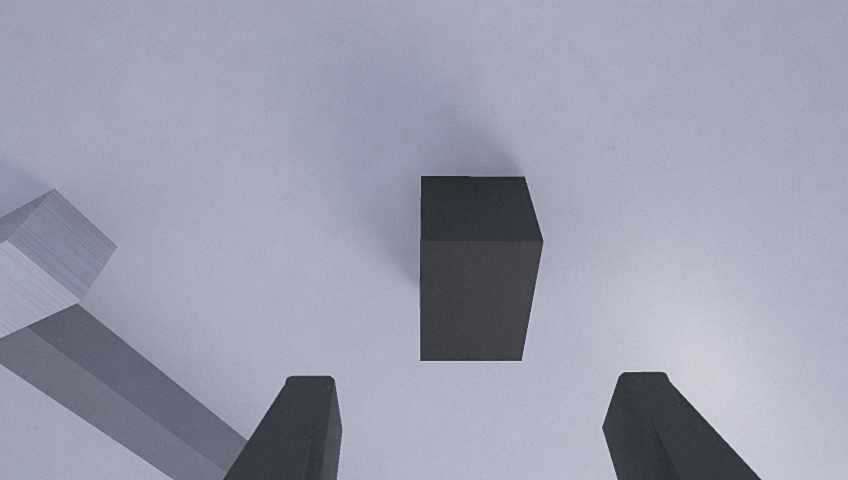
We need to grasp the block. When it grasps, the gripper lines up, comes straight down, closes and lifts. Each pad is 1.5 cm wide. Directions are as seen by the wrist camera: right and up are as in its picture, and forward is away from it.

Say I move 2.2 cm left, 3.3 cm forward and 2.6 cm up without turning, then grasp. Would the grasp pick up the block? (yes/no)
no

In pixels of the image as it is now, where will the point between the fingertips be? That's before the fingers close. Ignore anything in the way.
(372, 254)

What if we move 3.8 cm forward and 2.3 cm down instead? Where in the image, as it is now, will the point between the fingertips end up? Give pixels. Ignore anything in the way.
(461, 451)
